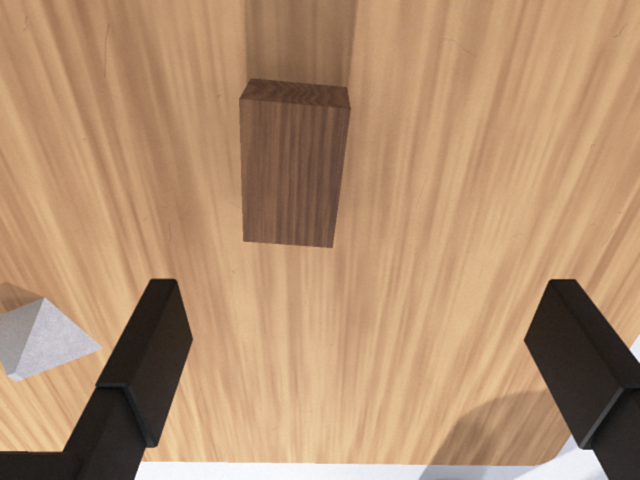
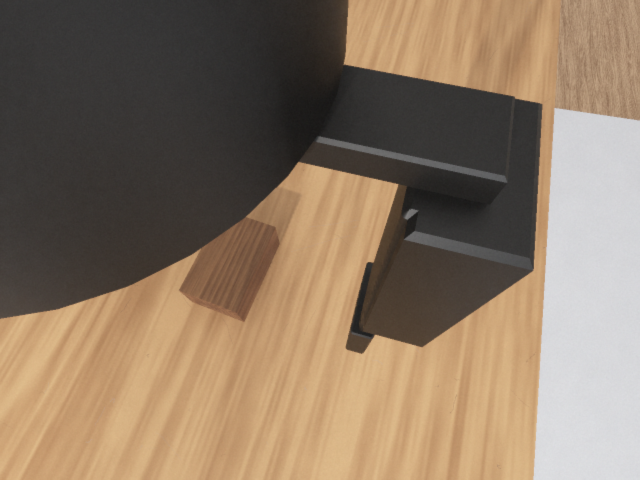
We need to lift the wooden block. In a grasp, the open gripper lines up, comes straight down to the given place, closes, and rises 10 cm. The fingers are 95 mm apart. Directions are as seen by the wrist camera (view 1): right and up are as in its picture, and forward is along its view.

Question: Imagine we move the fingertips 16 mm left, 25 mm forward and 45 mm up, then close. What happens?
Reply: It's held firmly, and lifts cleanly.

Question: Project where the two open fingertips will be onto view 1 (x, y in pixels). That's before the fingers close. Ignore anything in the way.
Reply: (162, 164) and (446, 164)

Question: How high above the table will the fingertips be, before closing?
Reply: 10 mm
